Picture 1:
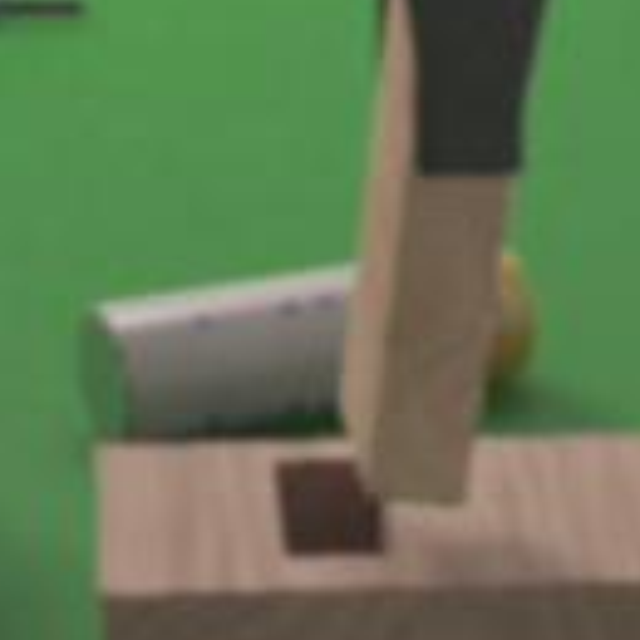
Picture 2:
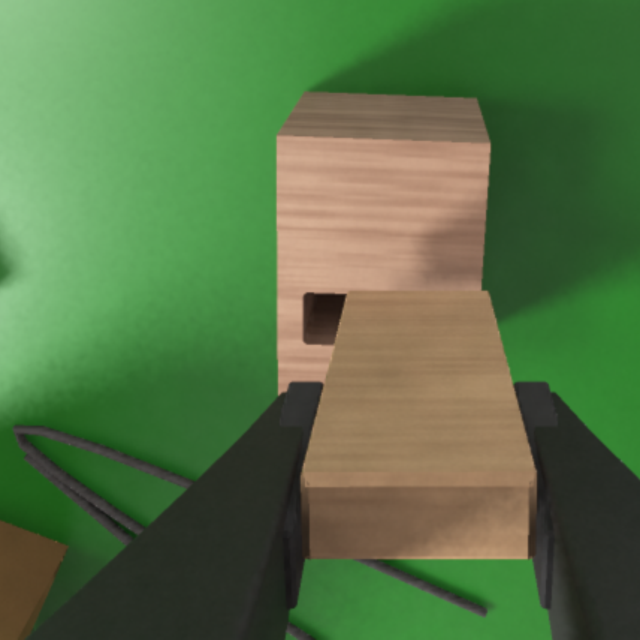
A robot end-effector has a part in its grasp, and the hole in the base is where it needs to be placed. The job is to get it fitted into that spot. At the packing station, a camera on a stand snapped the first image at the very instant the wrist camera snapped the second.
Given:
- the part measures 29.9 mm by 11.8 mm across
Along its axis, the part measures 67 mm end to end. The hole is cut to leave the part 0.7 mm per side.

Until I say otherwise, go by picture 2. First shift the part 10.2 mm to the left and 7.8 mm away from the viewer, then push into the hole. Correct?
No. Swing the part's tail end 7.9° away from the viewer, pivoting on its tip. Twist it 2.3° clockwise, as seen from its tail end. Then make that move, and guide it straight in.

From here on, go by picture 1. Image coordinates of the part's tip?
(400, 459)

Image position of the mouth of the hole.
(332, 506)

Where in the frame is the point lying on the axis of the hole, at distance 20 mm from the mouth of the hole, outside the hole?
(329, 347)

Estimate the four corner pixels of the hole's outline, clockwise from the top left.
(271, 459), (377, 457), (396, 555), (284, 558)

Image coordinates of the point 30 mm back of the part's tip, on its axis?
(433, 210)

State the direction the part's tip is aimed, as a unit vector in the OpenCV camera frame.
[-0.17, 0.85, 0.50]

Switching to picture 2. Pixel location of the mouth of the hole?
(371, 321)

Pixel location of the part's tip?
(418, 315)

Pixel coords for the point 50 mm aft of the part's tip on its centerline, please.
(418, 446)

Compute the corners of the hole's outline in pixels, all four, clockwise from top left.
(302, 292), (441, 297), (438, 349), (302, 344)

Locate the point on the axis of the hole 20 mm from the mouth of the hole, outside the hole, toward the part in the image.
(365, 372)

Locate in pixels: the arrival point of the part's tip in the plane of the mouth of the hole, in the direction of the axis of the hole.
(418, 292)

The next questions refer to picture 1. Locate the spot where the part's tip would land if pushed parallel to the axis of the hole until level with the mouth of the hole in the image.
(401, 538)
